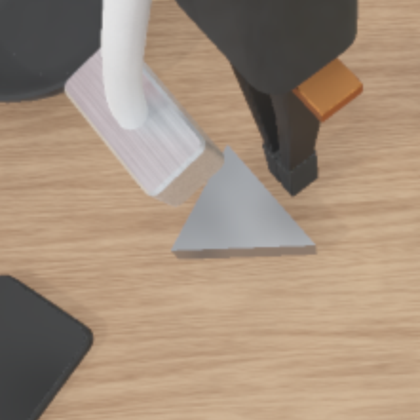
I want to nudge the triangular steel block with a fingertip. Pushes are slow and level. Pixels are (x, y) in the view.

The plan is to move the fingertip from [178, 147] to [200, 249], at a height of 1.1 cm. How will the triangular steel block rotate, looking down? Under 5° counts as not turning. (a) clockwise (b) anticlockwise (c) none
b
